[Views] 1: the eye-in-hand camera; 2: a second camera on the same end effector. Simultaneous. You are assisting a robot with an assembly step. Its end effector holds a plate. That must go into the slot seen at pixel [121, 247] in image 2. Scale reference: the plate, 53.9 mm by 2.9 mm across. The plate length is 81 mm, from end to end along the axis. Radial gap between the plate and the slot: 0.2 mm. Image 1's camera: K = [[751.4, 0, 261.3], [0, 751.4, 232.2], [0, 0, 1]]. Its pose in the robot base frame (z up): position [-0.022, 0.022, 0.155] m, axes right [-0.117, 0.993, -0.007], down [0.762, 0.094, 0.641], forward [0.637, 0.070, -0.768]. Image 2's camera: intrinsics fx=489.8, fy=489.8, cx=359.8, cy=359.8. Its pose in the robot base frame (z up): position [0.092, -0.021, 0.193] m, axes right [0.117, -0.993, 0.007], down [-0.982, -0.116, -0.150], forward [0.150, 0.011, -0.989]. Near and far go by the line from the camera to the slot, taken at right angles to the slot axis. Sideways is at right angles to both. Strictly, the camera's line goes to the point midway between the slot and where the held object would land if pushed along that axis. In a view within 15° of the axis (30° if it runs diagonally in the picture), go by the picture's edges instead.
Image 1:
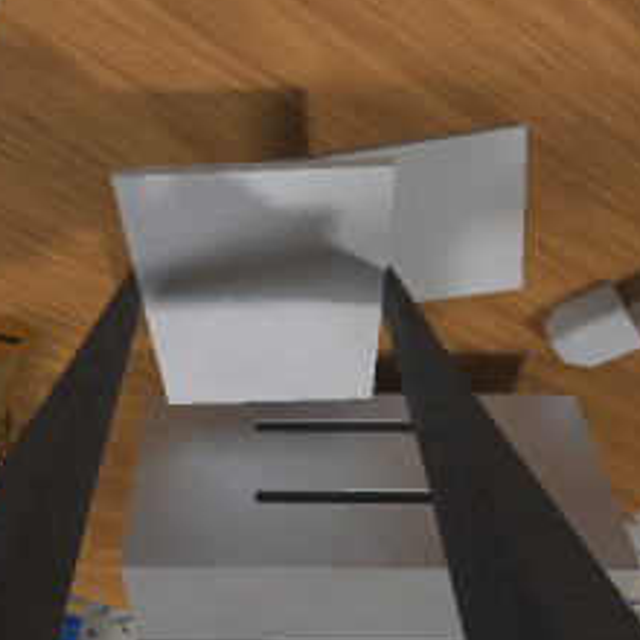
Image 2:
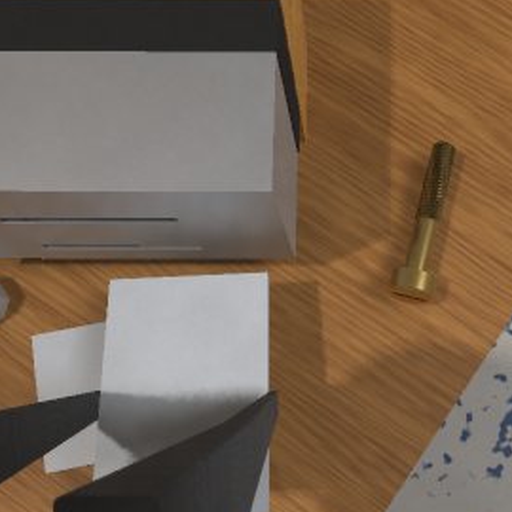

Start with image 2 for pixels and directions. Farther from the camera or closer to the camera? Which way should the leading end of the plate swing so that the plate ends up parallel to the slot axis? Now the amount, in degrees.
6.3 degrees closer
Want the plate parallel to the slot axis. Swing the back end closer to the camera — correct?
No
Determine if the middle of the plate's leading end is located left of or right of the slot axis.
Right
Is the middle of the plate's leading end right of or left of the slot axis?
Right
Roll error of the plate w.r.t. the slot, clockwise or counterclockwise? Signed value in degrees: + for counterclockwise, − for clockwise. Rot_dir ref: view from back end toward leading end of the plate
0.4
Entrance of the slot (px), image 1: x=355, y=426
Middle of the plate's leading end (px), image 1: x=269, y=397
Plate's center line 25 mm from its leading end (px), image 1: x=265, y=341
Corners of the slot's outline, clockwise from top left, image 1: x=256, y=421, x=454, y=422, x=456, y=432, x=256, y=431
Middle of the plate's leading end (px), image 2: x=190, y=277
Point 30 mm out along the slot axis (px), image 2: x=114, y=332
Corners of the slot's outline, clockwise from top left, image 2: x=39, y=245, x=198, y=245, x=201, y=249, x=45, y=248
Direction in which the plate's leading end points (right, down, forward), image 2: [-0.05, -0.97, 0.25]
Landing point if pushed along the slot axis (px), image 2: x=191, y=249
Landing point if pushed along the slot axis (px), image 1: x=269, y=420
